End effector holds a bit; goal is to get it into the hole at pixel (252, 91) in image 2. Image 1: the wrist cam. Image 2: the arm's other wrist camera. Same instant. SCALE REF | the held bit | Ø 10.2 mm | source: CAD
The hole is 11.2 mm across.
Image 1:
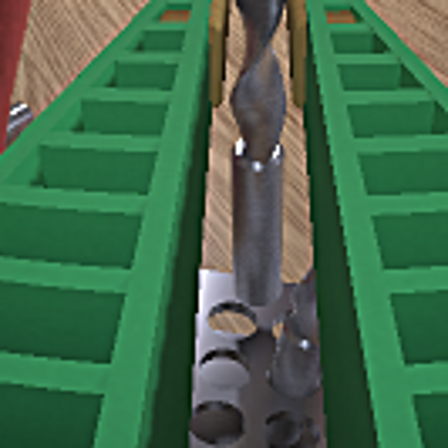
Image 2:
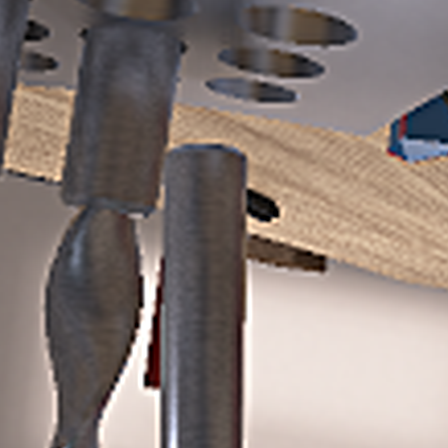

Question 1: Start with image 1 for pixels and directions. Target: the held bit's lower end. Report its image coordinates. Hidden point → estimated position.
(257, 292)
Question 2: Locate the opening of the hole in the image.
(232, 319)
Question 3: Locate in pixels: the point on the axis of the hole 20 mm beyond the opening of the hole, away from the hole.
(244, 260)
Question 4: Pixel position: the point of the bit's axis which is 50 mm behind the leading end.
(257, 111)
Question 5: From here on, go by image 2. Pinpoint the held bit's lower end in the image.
(205, 149)
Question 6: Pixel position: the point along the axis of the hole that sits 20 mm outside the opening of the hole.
(227, 251)
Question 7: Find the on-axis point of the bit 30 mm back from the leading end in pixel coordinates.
(202, 392)
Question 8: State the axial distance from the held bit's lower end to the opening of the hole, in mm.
8 mm
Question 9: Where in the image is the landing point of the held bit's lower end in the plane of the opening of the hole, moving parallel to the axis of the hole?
(215, 90)
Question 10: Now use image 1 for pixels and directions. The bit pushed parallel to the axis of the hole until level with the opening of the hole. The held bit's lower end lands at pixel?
(252, 313)
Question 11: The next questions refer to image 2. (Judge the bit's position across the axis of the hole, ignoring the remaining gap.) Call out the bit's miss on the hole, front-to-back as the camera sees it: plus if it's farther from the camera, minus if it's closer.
+2 mm
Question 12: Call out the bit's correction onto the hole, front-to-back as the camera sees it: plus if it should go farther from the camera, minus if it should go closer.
-2 mm
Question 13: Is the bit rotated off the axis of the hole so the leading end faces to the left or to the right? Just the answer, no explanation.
Left
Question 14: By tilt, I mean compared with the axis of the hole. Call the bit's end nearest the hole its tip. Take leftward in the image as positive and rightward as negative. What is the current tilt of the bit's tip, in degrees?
8°
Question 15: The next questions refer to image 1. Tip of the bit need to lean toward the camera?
Yes
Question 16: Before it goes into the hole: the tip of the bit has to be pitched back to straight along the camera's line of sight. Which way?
Toward the lens
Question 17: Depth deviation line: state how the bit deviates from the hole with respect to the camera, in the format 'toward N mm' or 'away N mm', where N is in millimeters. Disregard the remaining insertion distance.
away 3 mm
